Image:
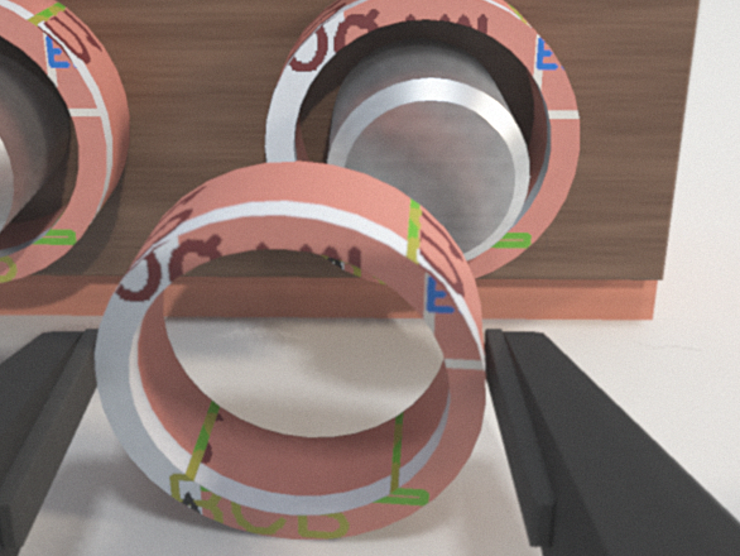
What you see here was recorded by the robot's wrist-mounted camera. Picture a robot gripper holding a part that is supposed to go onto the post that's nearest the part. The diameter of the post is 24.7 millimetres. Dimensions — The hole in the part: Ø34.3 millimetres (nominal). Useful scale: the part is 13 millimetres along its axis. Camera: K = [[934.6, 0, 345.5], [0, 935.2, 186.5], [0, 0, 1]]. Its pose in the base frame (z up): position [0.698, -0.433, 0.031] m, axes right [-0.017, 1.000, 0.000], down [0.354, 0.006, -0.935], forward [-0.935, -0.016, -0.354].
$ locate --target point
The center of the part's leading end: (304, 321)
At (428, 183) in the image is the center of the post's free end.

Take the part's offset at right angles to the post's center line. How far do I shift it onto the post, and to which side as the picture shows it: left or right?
14.9 mm to the right
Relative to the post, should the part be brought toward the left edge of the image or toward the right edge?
It should be brought toward the right edge.
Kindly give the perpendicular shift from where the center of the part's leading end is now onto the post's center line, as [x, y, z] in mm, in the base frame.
[0.0, 14.7, 15.2]
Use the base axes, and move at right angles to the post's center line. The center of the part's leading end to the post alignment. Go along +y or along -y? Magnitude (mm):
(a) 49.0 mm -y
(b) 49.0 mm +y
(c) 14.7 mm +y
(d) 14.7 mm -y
c
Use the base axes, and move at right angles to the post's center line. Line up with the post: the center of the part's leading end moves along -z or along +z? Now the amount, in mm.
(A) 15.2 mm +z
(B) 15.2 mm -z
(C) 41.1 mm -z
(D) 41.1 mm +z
A
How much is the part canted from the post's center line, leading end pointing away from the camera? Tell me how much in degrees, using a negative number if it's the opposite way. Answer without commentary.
-4
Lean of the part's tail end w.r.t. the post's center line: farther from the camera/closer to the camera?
farther
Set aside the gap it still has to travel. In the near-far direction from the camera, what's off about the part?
It's too far from the camera.
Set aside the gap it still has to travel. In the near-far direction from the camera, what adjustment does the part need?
Move it nearer the camera.
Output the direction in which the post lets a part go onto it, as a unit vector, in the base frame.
[-1.00, 0.00, 0.00]
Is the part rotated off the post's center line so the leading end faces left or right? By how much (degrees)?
5° right
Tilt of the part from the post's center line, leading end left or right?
right
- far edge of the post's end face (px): (427, 261)
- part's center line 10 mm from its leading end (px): (292, 372)
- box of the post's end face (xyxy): [343, 100, 515, 260]
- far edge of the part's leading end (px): (311, 460)
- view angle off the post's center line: 21°
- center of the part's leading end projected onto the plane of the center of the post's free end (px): (307, 295)
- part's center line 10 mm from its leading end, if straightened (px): (299, 366)
